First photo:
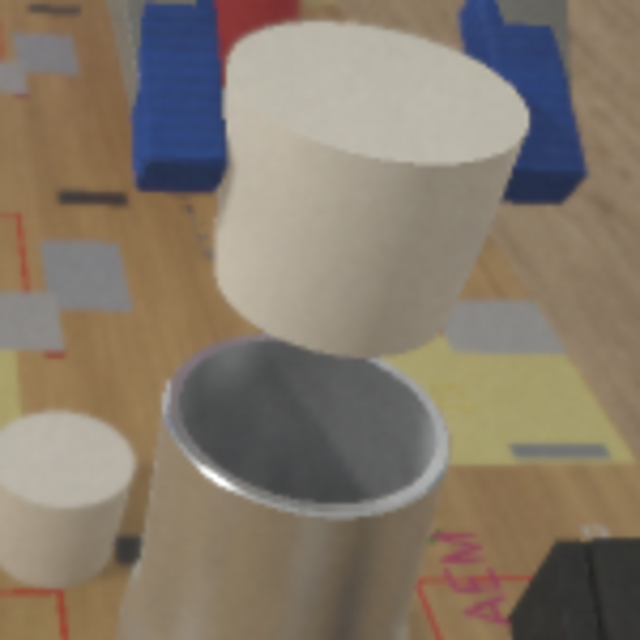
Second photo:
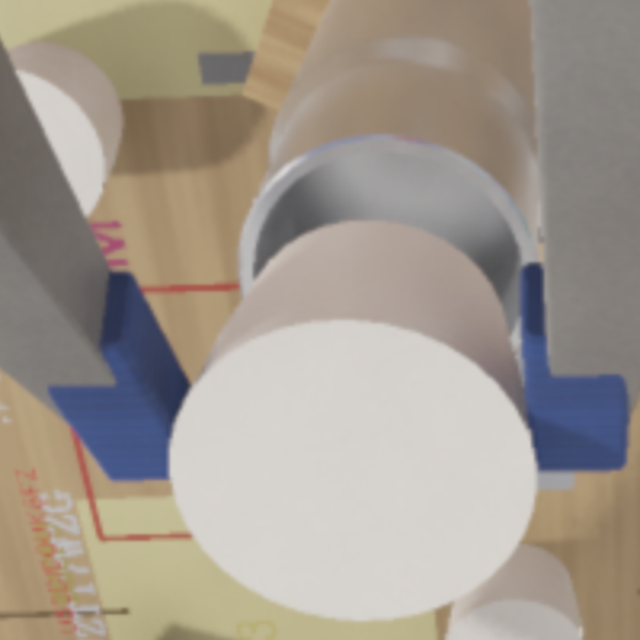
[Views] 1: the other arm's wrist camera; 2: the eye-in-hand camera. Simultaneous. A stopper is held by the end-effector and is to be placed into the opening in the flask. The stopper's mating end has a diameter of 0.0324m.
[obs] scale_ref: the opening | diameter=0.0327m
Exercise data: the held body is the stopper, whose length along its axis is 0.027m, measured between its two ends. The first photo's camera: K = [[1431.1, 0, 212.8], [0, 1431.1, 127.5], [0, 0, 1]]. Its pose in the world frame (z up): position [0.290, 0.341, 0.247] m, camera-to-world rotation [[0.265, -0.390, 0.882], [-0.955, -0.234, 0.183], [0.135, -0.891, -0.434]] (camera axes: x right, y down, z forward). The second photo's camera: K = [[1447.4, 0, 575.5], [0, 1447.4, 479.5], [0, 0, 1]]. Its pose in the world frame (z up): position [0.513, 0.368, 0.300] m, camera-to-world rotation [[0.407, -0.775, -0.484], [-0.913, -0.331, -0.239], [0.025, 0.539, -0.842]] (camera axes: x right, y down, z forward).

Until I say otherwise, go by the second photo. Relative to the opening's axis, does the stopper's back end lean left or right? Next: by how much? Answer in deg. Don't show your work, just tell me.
1° right
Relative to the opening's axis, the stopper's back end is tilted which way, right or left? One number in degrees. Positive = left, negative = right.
-1
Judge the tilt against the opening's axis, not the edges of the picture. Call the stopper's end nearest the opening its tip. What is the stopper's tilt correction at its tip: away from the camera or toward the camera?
The tip needs 2° away from the camera.
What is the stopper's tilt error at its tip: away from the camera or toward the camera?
The tip is off by 2° toward the camera.
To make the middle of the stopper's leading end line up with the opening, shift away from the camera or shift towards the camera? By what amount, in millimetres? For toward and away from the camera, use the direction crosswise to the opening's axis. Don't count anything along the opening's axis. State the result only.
2 mm away
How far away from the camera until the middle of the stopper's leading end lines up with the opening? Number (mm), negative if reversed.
2
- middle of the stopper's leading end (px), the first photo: [332, 284]
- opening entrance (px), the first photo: [308, 415]
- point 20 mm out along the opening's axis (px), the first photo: [335, 281]
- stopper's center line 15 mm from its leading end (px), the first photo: [356, 177]
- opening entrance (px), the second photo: [389, 281]
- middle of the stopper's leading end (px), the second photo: [376, 341]
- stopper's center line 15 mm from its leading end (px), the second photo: [365, 413]
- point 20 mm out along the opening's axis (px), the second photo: [374, 359]
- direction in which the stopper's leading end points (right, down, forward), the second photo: [-0.04, -0.57, 0.82]
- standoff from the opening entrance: 19 mm
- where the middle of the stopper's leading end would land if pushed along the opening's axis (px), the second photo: [390, 270]
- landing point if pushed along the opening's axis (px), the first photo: [307, 407]
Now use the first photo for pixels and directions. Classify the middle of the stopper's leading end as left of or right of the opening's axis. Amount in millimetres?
0 mm
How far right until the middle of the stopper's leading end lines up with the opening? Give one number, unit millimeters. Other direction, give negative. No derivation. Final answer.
0
